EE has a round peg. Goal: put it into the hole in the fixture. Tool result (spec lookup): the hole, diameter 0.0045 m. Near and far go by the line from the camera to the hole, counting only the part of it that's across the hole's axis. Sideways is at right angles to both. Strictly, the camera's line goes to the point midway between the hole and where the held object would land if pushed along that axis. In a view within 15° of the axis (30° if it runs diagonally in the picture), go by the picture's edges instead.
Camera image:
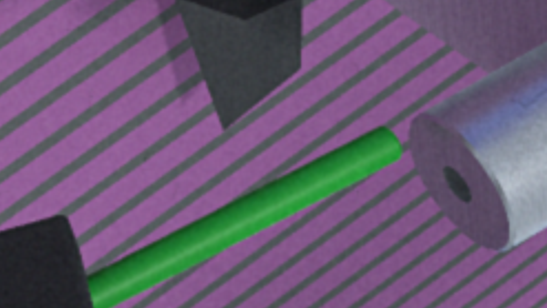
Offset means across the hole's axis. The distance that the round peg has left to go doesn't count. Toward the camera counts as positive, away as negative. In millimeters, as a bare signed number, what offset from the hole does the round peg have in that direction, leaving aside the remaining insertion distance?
-1.4

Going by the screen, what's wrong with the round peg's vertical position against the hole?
It's high

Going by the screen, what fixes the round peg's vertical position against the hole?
Bring it lower

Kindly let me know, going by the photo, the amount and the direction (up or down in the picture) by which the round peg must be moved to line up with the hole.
Down, 7.3 mm

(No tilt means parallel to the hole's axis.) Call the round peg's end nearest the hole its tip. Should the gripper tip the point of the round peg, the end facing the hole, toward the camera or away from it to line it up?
Away from it

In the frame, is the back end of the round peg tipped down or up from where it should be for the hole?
up

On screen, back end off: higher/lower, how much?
Higher, 2°

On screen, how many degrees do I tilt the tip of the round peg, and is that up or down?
2°, up
